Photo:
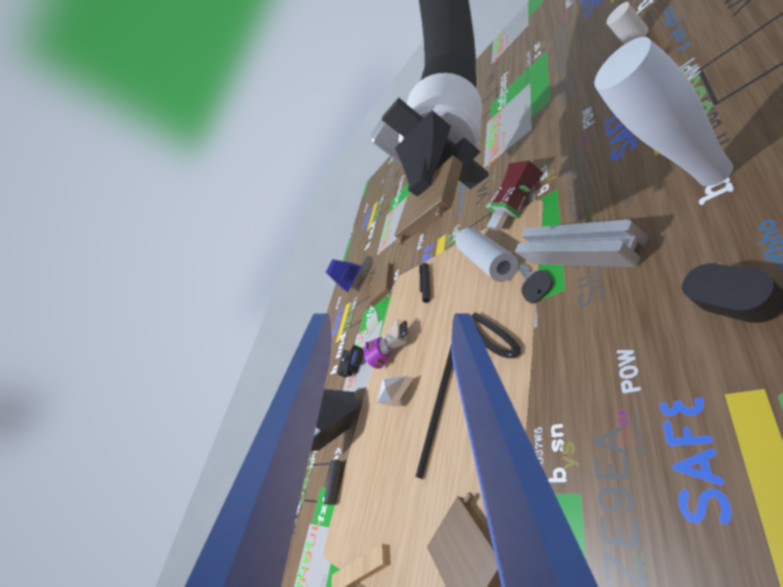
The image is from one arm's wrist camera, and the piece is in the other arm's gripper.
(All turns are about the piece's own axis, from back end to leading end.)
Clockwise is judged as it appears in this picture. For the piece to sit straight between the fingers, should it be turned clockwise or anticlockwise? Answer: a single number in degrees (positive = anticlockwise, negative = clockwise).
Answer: -2.3
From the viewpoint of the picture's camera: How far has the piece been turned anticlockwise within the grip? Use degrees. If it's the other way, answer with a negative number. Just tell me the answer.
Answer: +2.3
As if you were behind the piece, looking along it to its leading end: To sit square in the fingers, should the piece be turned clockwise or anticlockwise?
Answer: anticlockwise
